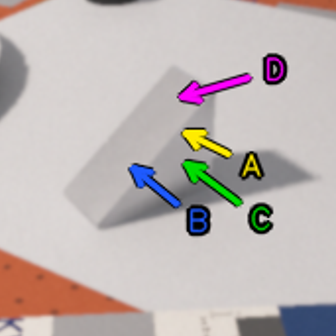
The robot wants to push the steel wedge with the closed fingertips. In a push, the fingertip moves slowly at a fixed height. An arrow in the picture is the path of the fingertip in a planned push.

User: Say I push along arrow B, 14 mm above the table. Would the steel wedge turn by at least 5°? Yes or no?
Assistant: Yes
